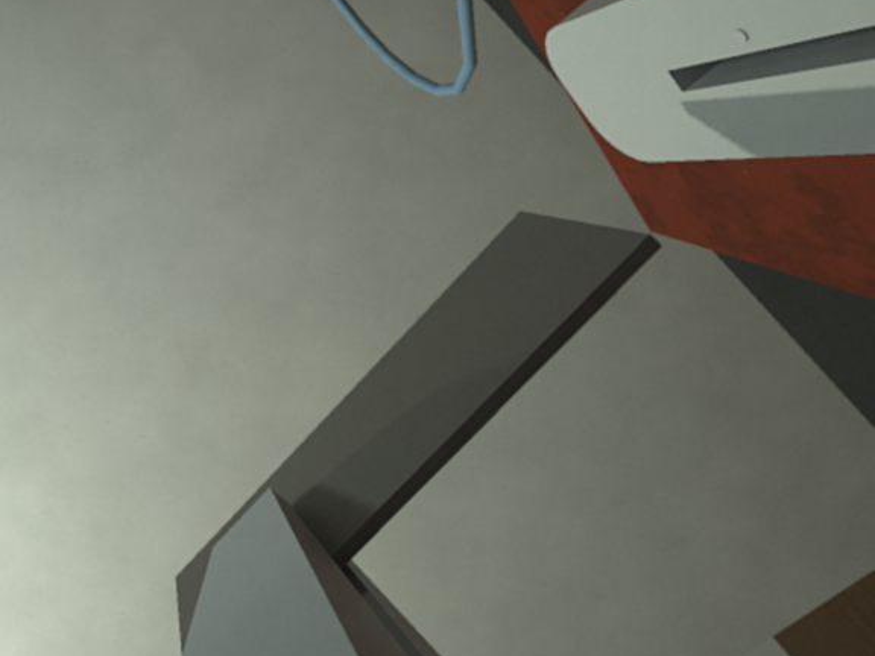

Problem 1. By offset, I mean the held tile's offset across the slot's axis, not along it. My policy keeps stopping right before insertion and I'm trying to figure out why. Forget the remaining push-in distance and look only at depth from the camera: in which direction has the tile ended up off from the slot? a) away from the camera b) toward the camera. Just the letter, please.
a

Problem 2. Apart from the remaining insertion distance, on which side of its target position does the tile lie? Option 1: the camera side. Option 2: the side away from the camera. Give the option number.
2

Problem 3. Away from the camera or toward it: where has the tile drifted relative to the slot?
Away from it

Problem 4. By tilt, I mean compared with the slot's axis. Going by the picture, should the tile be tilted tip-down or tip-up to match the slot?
tip-down

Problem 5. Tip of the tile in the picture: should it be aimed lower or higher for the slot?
lower

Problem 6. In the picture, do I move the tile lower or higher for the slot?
Move it higher in the picture.

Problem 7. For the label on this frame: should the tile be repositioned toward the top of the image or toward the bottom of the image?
Top

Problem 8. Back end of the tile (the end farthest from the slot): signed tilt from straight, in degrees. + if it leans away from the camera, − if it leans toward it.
4°
